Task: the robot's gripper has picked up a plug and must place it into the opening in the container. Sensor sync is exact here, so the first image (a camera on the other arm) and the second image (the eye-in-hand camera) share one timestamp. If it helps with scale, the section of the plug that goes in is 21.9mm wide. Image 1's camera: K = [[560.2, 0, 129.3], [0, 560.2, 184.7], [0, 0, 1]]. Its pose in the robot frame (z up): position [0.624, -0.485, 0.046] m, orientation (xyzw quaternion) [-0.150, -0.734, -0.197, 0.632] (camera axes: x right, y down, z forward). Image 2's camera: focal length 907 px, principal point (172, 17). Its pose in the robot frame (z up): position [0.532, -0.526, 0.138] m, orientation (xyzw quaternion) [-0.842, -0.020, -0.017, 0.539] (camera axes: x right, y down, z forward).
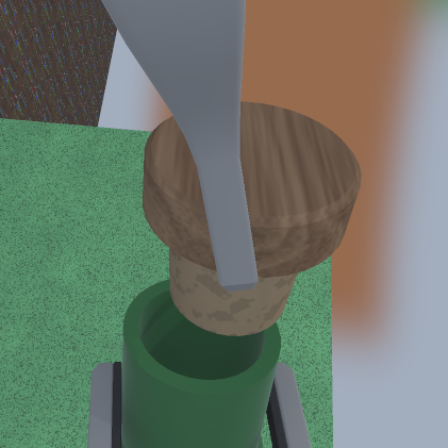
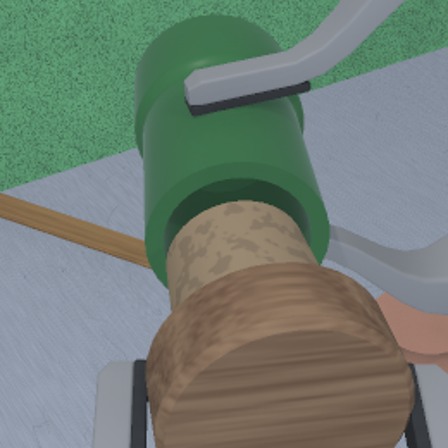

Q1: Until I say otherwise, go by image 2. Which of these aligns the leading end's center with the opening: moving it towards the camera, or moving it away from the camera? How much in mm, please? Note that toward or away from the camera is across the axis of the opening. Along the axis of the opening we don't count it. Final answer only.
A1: Away, 3.9 mm
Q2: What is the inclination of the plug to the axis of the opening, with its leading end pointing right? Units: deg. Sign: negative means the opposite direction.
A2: -6
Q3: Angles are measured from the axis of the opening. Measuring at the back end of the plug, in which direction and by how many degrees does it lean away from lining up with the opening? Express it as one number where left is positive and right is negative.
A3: -6°
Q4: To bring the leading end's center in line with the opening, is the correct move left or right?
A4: Right
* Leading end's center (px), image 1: (227, 288)
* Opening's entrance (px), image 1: (201, 328)
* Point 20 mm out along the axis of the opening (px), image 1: (212, 240)
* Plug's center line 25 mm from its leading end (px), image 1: (247, 174)
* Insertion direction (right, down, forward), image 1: [-0.02, 0.85, 0.53]
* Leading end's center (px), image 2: (235, 259)
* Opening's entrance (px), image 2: (237, 239)
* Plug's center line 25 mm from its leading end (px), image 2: (279, 397)
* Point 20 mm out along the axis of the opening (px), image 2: (253, 335)
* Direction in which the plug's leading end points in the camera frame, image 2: [-0.14, -0.41, 0.90]
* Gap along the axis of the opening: 8.9 mm
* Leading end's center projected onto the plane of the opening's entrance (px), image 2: (229, 220)
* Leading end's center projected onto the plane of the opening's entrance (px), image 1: (221, 325)
